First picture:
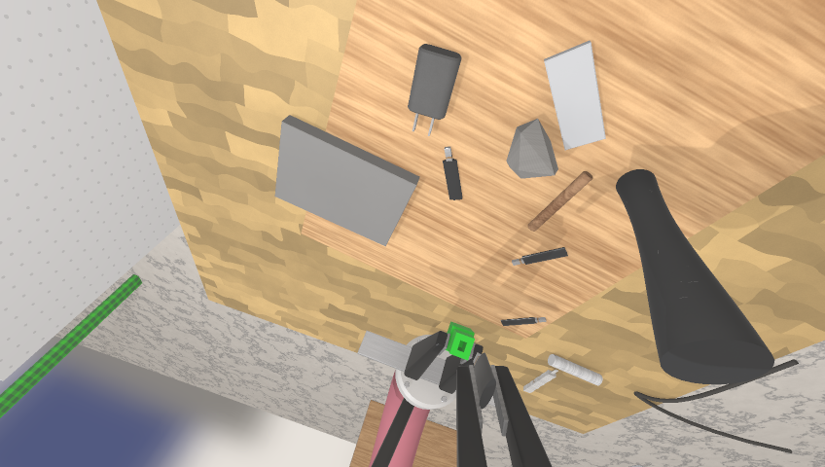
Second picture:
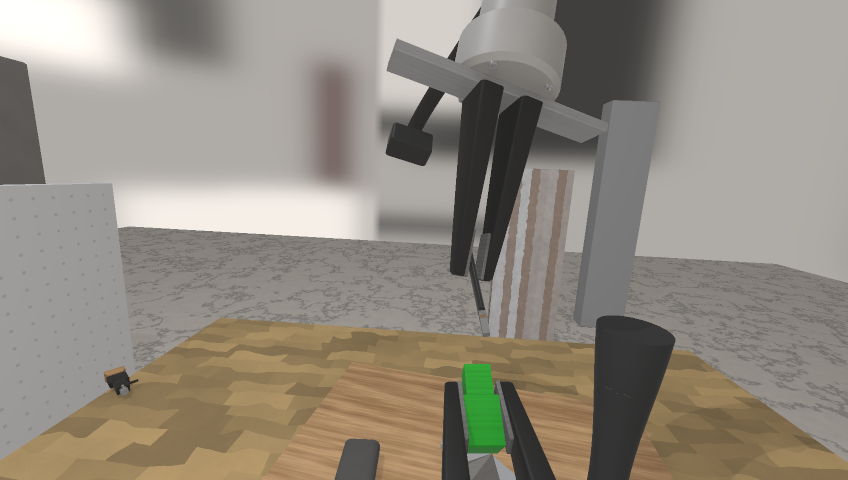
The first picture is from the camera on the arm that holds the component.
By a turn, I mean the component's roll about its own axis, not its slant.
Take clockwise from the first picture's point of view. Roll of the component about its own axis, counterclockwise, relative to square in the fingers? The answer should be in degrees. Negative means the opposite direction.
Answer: -28
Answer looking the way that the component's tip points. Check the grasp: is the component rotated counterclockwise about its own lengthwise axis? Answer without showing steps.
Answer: No
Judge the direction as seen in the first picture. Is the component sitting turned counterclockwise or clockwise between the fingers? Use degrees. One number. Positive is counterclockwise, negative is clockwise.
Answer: -28
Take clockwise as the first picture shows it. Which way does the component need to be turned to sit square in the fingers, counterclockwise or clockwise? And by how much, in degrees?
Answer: Counterclockwise, 28 deg
